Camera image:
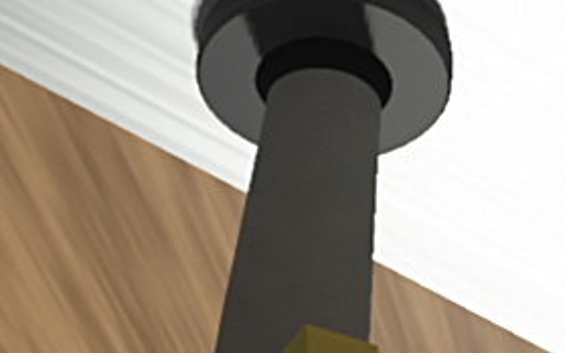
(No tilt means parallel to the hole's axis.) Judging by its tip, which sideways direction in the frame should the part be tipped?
Left

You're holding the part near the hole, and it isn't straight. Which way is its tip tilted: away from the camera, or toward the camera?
toward
